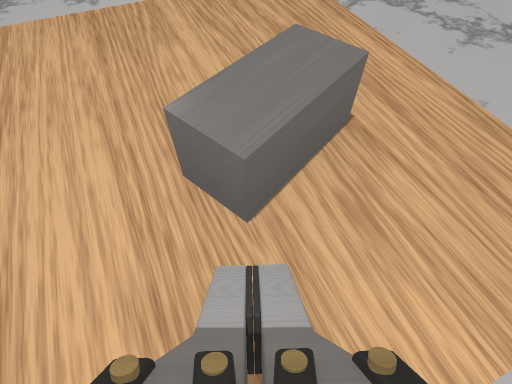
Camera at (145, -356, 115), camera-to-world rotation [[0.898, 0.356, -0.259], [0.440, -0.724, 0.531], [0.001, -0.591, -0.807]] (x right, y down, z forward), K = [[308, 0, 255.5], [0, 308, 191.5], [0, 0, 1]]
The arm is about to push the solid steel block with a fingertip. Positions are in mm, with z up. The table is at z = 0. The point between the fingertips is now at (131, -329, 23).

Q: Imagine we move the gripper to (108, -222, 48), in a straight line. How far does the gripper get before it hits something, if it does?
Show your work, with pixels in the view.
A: Path of the gripper's tip: (252, 290) to (313, 28)
Height above the table: 23 mm to 48 mm
After 34 mm, a finger hits the solid steel block at (245, 164).
Answer: About 34 mm
